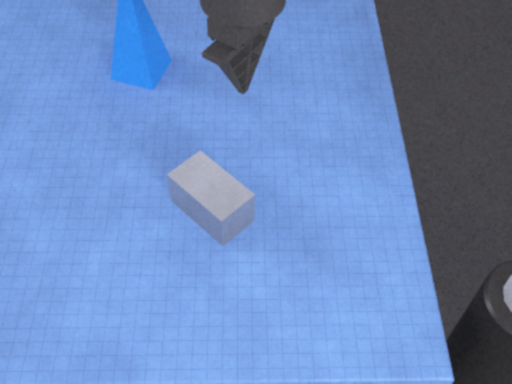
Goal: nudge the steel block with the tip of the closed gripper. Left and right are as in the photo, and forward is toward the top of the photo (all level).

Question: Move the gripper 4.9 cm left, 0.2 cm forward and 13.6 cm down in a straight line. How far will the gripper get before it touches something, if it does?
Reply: About 10.3 cm
